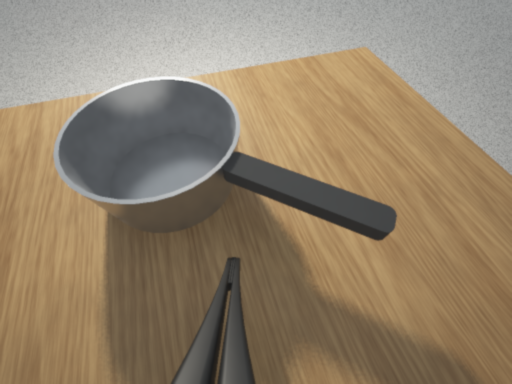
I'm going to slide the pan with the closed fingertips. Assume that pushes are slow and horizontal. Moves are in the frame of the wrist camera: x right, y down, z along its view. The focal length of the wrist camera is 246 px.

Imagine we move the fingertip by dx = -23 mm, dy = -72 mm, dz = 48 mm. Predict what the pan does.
It slides, and turns counterclockwise by about 15° (seen from above).
